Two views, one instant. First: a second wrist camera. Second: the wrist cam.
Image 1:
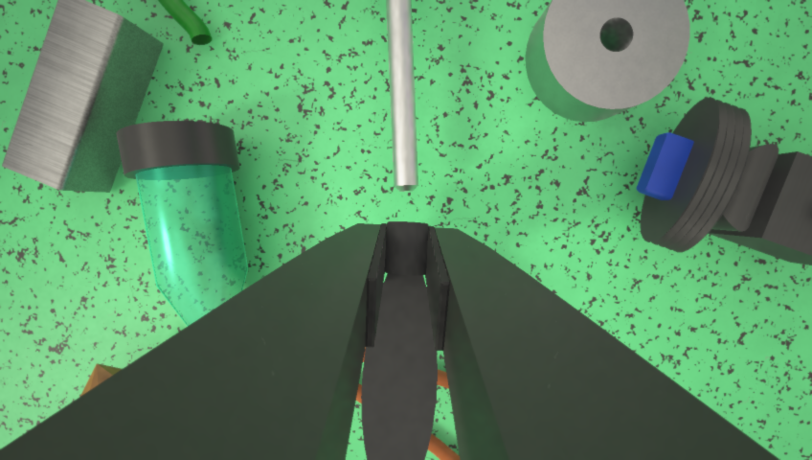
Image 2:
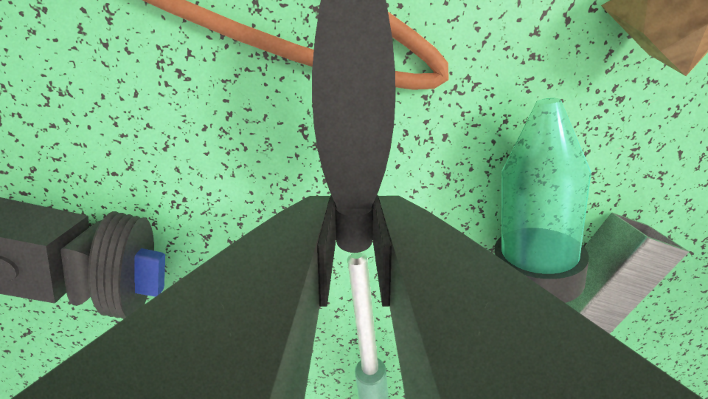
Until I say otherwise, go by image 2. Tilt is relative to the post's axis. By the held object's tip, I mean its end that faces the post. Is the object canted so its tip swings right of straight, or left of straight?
Left

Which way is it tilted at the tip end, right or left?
left

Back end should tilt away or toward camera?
away

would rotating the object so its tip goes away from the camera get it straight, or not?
no

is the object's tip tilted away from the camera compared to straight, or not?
yes

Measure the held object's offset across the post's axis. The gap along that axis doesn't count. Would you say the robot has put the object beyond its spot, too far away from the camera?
No

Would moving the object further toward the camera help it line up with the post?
No

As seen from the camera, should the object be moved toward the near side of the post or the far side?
far
